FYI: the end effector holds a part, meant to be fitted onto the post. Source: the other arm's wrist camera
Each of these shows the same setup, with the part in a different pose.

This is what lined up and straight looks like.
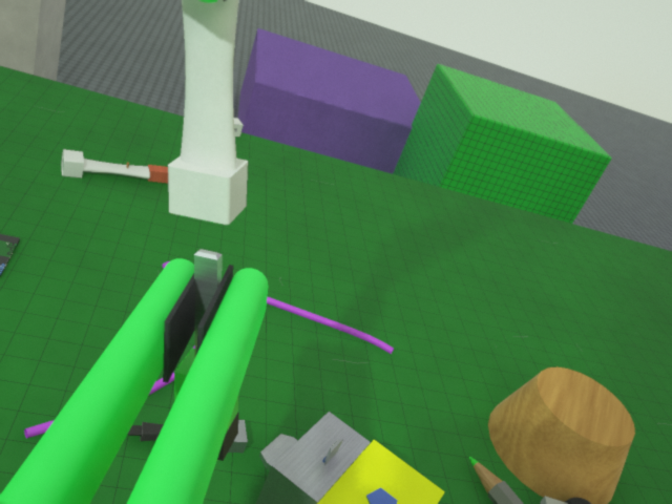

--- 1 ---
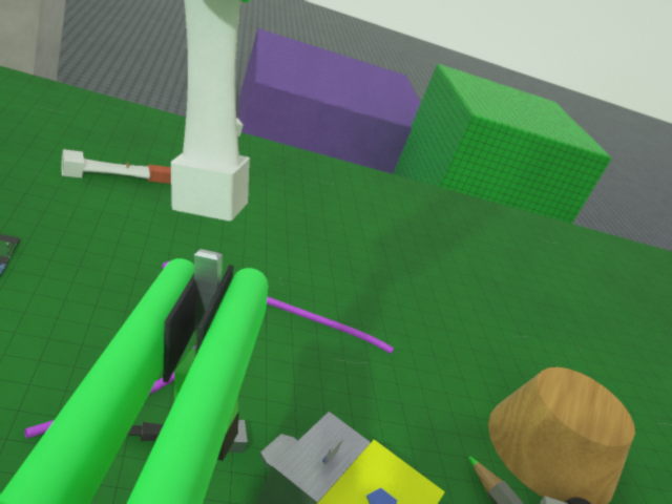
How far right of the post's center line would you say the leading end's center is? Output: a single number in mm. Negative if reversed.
0.5
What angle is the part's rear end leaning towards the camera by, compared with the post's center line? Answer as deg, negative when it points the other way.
0
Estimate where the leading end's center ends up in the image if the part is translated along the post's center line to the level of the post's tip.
(210, 249)

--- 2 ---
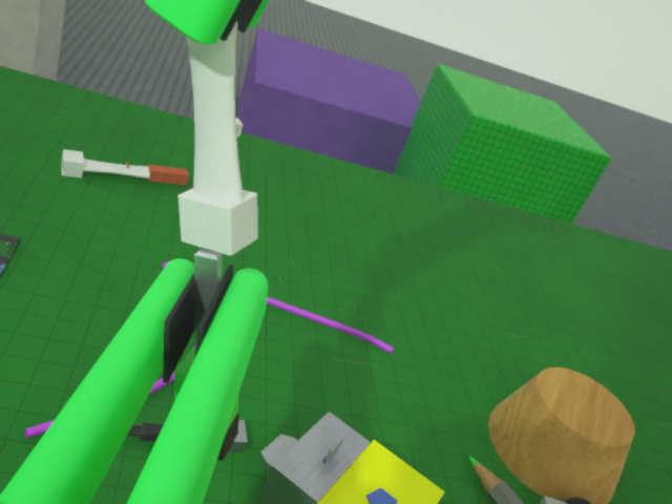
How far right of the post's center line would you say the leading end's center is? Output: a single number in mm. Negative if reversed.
2.5
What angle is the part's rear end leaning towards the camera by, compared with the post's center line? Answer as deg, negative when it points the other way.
-3
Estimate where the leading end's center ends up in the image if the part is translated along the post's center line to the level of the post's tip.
(219, 254)

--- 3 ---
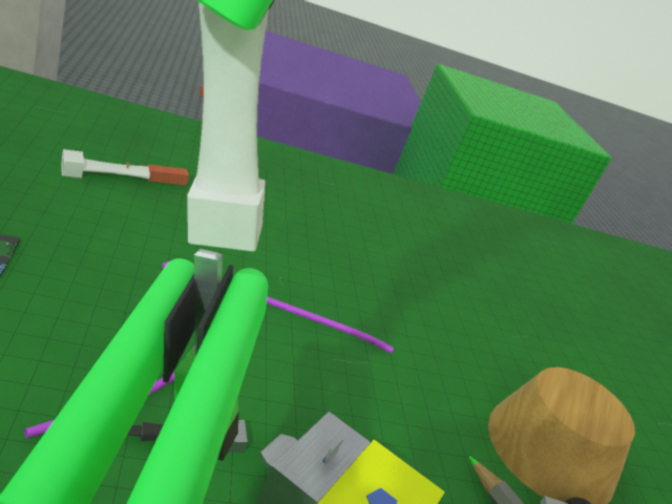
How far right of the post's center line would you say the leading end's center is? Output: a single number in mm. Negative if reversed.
3.7
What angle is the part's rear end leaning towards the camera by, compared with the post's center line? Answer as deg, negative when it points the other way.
5
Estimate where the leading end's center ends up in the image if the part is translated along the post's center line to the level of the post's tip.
(225, 274)

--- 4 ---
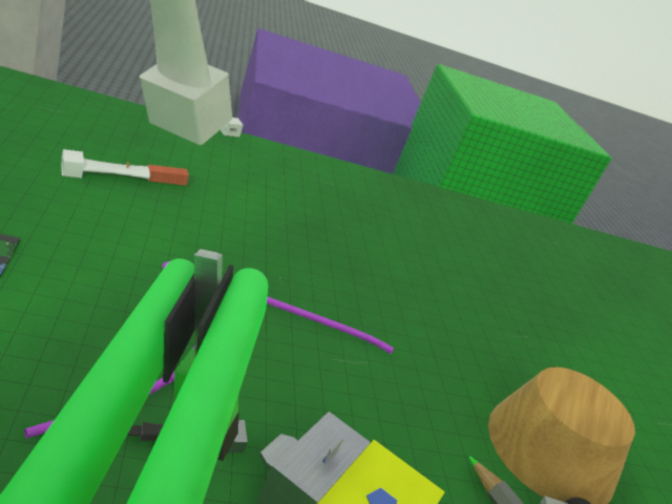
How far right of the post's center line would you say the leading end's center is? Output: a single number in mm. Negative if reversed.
-3.5
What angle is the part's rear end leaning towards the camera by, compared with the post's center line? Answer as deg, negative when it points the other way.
18
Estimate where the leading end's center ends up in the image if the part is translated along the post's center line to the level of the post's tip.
(192, 248)
